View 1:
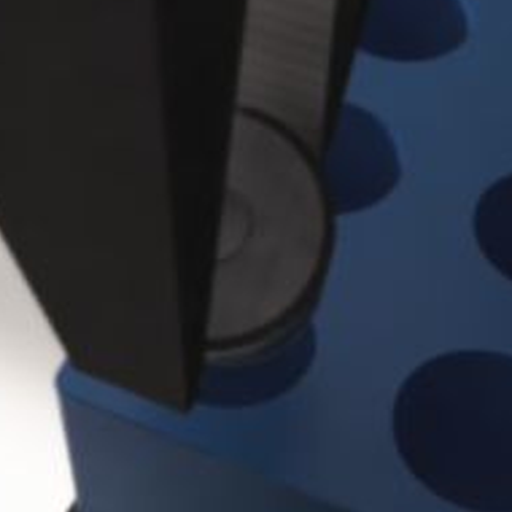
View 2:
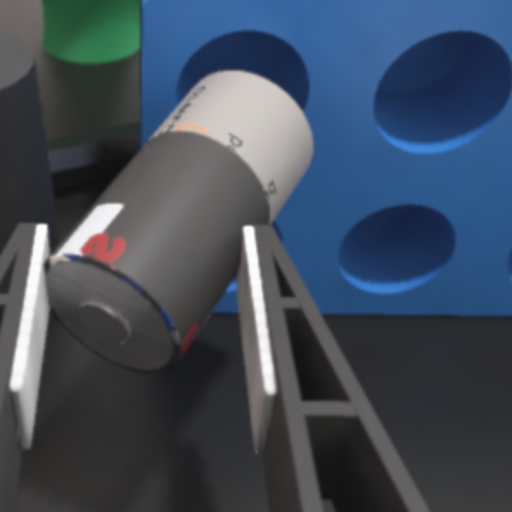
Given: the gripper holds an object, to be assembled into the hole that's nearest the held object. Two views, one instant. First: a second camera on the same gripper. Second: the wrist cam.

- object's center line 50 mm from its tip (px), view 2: [106, 318]
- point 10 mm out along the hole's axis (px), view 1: [231, 292]
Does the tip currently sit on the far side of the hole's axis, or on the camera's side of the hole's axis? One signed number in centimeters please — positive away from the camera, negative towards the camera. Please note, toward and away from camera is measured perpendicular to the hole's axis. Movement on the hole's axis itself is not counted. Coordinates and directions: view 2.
0.00
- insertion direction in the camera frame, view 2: [0.03, -0.69, 0.72]
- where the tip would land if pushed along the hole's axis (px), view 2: [242, 94]
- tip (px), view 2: [248, 131]
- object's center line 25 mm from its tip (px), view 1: [221, 253]
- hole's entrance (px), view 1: [230, 331]
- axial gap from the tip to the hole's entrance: 1.41 cm
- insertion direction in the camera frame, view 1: [0.00, 0.64, 0.77]
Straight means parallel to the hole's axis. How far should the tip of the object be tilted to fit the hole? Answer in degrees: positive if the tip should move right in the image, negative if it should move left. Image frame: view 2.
-31°
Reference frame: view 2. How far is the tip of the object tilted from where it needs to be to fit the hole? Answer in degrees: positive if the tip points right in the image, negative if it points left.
+31°
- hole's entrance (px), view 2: [242, 94]
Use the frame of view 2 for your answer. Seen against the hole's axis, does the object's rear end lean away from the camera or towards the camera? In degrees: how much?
away, 2 degrees
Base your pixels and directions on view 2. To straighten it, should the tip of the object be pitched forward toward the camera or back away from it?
The tip should be pitched back away from the camera.
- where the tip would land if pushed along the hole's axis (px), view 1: [229, 331]
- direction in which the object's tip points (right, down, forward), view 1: [0.07, 0.15, 0.99]
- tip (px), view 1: [231, 274]
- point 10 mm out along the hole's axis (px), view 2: [246, 120]
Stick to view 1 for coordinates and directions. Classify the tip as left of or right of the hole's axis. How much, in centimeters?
0.00 cm
